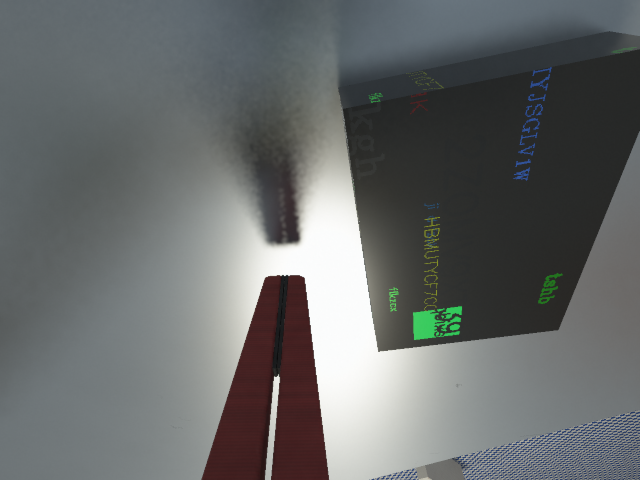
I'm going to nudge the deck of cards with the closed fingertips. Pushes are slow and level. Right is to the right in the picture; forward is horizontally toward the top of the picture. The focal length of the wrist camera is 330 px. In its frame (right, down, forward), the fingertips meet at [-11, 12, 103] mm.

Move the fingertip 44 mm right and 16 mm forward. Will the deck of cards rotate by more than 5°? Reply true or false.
false

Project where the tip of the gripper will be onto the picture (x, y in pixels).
[437, 238]

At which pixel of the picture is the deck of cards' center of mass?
[466, 229]

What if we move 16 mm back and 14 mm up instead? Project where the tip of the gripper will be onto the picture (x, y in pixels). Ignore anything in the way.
[285, 348]

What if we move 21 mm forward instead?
[280, 225]

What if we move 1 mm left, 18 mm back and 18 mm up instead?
[282, 362]
